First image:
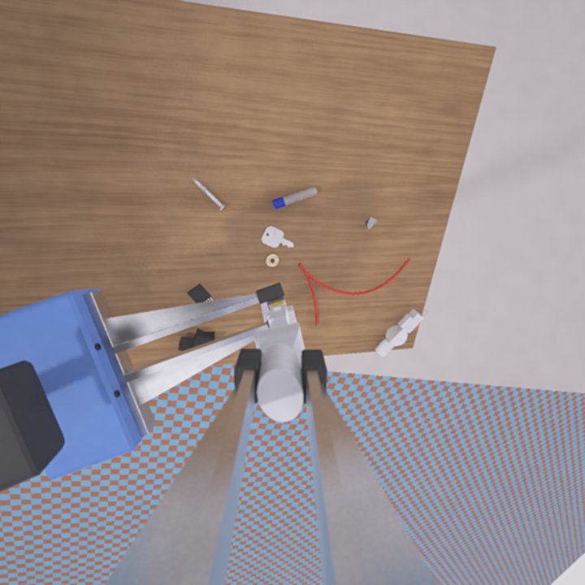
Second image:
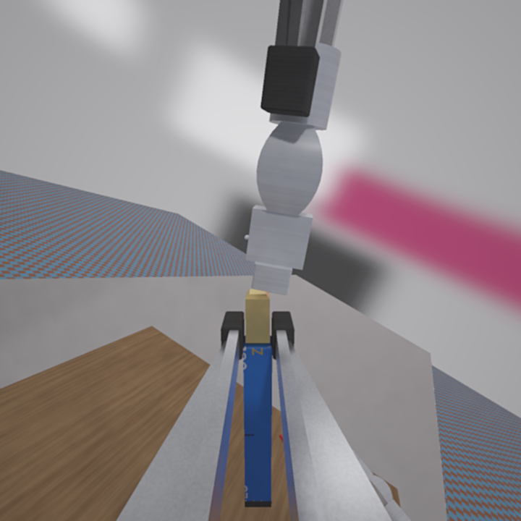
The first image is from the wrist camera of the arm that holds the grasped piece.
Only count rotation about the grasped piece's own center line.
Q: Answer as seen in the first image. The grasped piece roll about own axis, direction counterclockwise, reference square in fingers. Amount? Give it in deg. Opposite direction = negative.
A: +13
